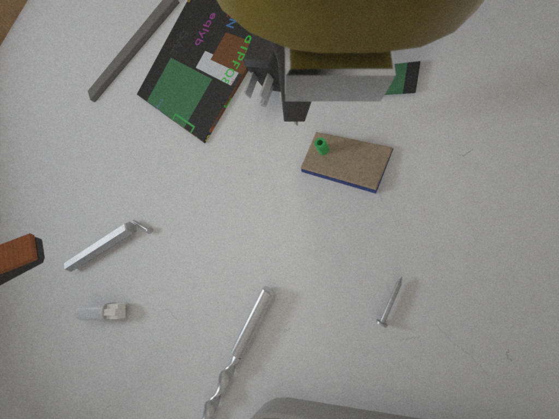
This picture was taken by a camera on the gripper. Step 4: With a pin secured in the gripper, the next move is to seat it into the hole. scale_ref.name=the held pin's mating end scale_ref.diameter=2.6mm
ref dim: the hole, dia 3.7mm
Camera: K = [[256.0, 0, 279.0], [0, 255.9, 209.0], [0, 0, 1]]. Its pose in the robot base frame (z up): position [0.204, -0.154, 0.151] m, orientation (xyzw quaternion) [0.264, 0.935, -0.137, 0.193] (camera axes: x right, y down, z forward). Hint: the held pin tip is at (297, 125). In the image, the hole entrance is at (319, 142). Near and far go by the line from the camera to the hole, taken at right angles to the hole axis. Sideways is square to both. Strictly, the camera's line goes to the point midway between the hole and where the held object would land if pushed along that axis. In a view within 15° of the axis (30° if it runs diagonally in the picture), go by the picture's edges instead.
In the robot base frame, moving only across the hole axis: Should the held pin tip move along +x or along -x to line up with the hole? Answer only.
-x
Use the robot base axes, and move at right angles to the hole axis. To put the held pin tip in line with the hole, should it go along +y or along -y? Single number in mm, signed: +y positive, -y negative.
11.3
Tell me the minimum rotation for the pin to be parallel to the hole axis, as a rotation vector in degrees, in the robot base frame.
[2, 6, 0]
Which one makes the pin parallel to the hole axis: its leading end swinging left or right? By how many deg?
Can't tell exactly from this view: somewhere between 14° left and 26° right. I'd look again from closer, or from another side.
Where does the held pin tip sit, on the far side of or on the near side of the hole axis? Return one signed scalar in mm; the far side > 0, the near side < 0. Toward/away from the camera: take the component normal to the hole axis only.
11.1
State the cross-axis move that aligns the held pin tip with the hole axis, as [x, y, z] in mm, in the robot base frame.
[-5.3, 11.3, 0.2]
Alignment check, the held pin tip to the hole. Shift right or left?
right
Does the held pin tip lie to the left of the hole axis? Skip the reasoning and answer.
yes
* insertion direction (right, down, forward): [0.40, 0.23, 0.89]
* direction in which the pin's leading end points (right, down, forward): [0.29, 0.26, 0.92]
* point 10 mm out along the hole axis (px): (315, 134)
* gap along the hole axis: 10.4 mm
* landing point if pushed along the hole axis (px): (303, 134)
